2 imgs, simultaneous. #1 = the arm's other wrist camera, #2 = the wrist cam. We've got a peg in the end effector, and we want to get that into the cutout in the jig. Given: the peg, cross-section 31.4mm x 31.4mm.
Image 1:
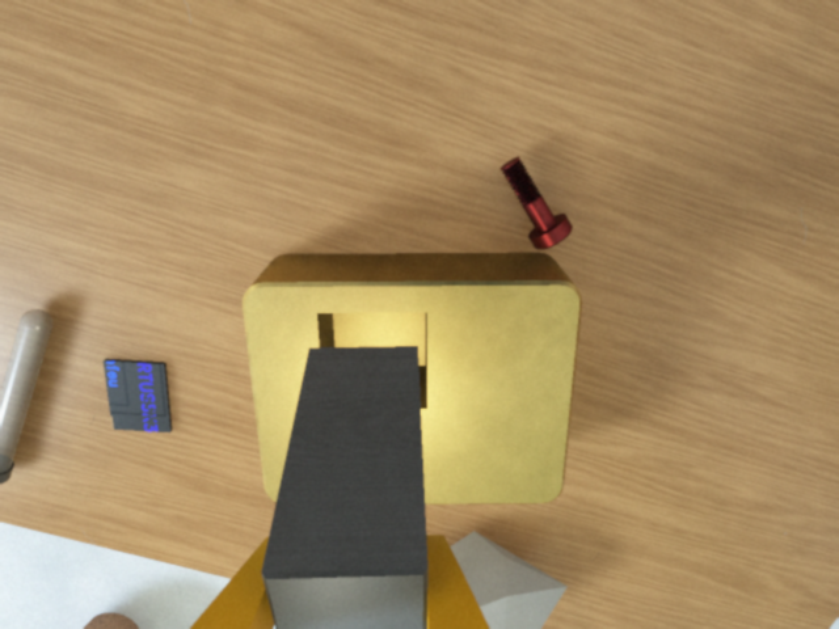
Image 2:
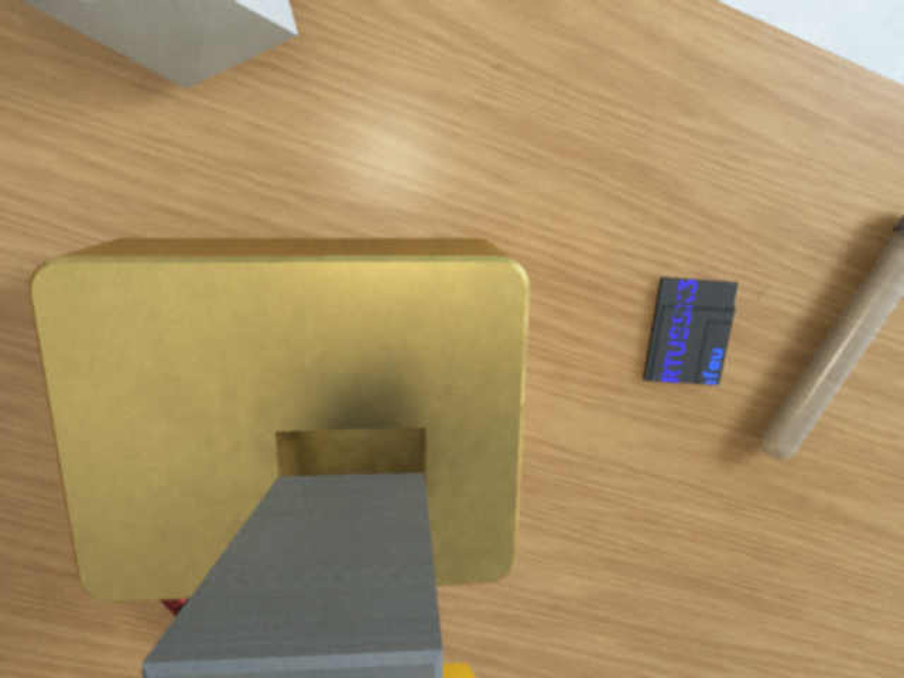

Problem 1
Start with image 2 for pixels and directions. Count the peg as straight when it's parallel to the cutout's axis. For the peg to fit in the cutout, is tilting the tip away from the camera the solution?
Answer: No

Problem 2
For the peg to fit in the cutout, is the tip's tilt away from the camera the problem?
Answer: Yes

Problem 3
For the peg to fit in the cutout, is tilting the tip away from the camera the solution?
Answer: No

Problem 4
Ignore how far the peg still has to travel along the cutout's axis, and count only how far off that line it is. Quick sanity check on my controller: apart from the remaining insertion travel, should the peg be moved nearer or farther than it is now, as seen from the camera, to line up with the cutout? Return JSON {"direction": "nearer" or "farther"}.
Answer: {"direction": "nearer"}

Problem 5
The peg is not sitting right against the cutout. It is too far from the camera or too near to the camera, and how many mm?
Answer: Too far from the camera, by 0.9 mm.

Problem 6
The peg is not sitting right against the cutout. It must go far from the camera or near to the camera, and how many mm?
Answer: Near to the camera, by 0.9 mm.

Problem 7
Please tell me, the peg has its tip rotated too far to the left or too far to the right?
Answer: Too far to the right.

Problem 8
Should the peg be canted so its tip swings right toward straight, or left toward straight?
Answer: Left

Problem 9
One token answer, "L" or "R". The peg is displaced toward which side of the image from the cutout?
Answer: R

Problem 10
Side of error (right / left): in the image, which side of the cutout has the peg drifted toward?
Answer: Right
